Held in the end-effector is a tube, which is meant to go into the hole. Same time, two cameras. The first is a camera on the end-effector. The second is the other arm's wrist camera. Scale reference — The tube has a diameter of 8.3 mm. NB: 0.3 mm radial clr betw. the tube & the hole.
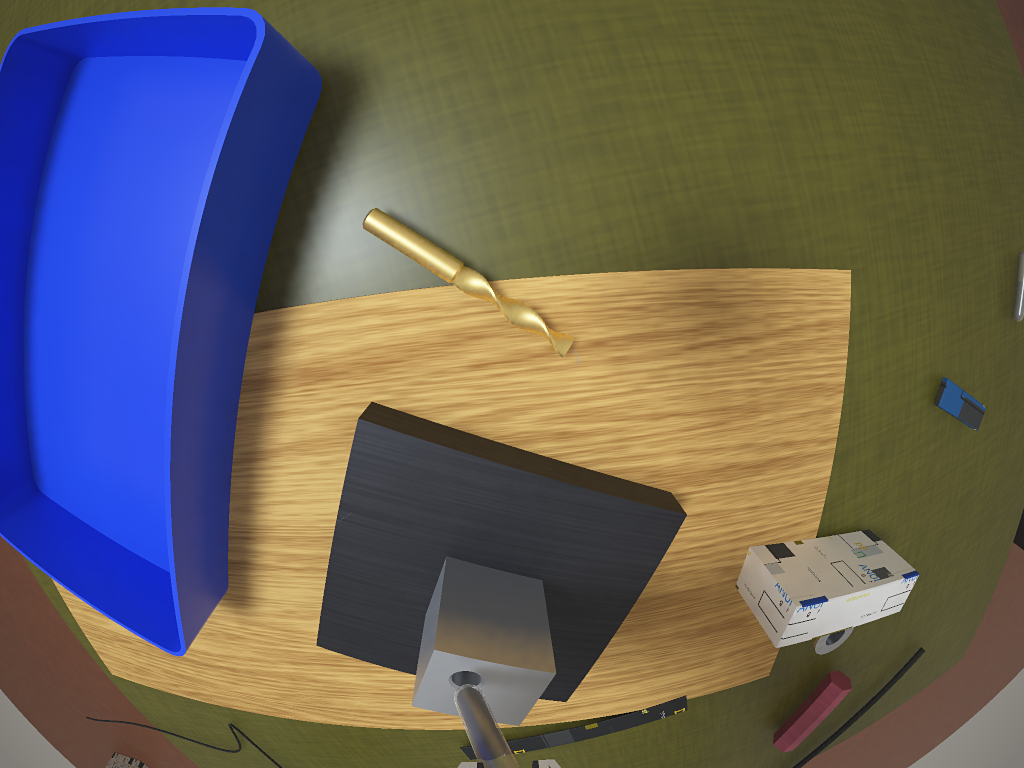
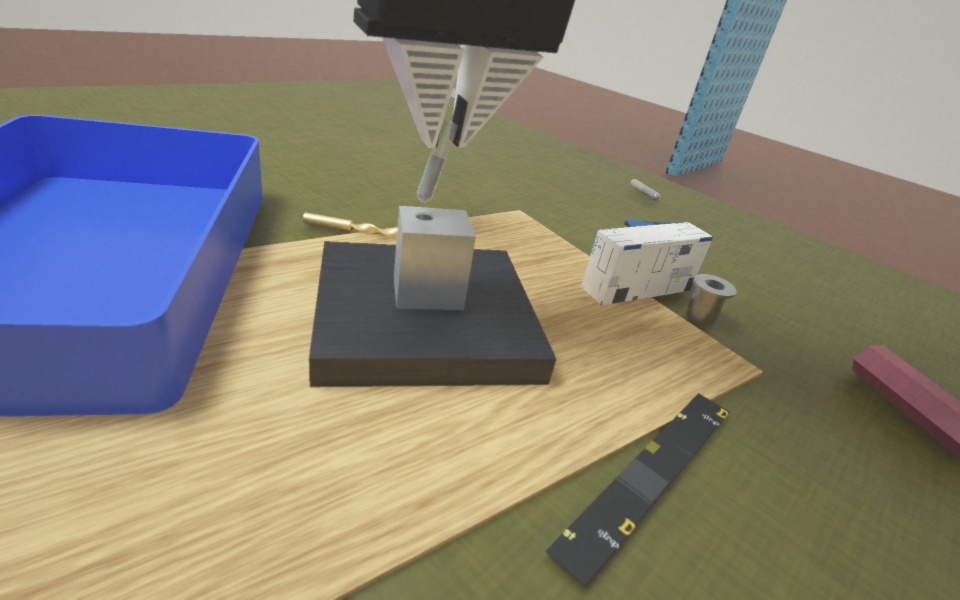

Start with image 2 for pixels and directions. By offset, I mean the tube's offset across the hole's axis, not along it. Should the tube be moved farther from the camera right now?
No
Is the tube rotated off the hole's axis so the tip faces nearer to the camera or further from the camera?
Nearer
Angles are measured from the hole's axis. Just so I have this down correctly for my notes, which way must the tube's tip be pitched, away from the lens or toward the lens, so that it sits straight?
Away
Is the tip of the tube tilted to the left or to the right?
The tip is tilted to the left.
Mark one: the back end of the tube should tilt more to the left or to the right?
left
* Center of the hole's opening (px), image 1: [466, 681]
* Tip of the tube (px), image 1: [465, 688]
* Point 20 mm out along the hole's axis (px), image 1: [464, 736]
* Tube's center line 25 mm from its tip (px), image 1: [494, 755]
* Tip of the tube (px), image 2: [422, 201]
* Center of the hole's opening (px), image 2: [424, 216]
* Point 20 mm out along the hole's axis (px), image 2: [428, 179]
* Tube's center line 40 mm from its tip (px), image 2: [449, 126]
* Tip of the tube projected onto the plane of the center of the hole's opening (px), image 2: [421, 212]
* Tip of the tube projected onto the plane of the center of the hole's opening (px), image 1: [465, 672]
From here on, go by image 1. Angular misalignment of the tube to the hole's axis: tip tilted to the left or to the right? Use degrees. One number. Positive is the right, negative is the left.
-17.6
